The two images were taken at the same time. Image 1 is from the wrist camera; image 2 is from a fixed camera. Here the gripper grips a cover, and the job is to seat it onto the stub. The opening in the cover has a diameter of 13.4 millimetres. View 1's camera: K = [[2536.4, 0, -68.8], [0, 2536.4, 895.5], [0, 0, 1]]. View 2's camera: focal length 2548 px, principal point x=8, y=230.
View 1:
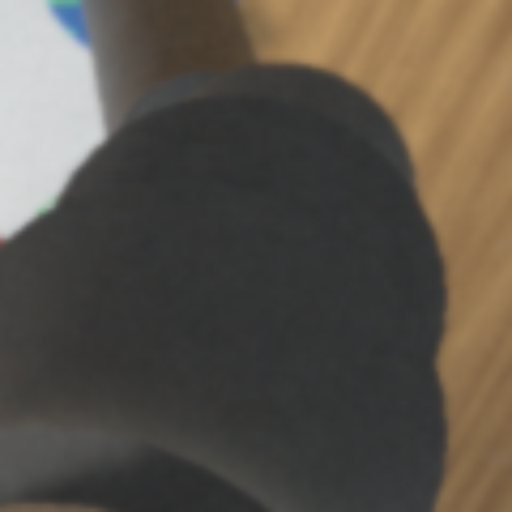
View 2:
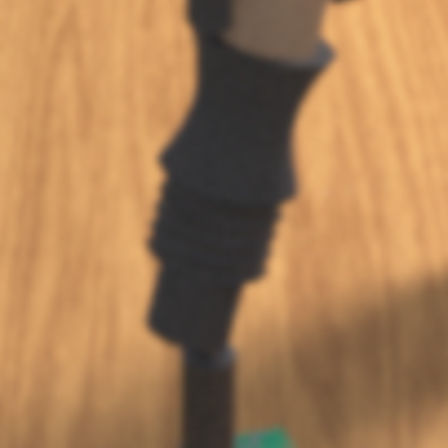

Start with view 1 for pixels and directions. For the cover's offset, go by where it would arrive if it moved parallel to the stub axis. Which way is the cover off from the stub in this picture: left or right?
right
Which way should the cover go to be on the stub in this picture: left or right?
left
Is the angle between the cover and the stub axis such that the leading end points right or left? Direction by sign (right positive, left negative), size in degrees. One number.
15
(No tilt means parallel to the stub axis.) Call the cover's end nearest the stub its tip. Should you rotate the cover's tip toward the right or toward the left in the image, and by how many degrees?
Toward the left, 15°
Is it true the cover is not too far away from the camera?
No
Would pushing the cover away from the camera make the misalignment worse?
Yes
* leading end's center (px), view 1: x=280, y=195
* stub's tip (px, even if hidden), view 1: x=201, y=169
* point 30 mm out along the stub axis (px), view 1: x=243, y=329
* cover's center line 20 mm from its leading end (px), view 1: x=233, y=310
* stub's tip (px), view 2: x=208, y=346
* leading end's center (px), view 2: x=186, y=331
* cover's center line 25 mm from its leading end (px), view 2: x=213, y=228
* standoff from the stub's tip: 5.1 mm
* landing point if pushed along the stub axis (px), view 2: x=186, y=351
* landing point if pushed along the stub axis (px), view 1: x=272, y=171
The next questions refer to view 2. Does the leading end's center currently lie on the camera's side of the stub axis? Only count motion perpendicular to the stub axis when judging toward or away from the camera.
yes
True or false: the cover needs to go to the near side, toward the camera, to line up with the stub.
False
